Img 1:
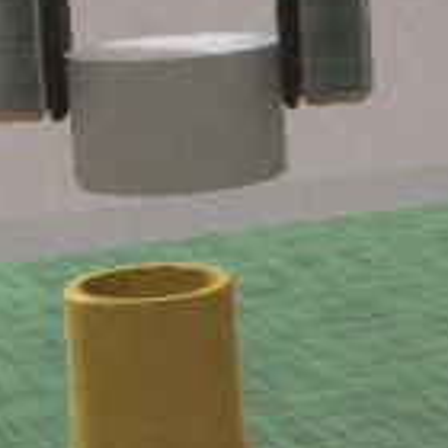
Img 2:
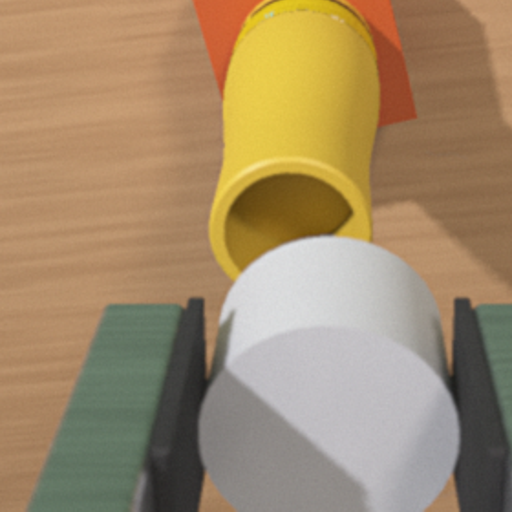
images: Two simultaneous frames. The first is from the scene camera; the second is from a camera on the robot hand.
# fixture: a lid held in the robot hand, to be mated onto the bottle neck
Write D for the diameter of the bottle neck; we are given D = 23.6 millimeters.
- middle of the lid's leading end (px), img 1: [181, 176]
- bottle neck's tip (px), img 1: [147, 282]
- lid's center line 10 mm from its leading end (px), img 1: [176, 102]
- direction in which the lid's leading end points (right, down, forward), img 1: [0.07, 0.98, 0.16]
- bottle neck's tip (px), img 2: [291, 233]
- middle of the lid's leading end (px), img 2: [330, 334]
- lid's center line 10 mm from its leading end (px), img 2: [329, 390]
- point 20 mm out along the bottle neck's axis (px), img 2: [283, 322]
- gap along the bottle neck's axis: 15 mm
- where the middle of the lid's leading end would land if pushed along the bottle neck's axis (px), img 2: [330, 265]
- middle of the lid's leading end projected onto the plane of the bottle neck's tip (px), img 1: [188, 288]
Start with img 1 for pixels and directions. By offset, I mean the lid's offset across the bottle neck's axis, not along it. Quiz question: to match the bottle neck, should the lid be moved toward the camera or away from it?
Away from it
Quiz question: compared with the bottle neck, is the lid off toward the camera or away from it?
Toward it
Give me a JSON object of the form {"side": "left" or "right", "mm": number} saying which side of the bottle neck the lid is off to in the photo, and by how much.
{"side": "right", "mm": 6}
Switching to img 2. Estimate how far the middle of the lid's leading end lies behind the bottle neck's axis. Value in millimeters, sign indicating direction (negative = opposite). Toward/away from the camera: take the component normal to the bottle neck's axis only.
5
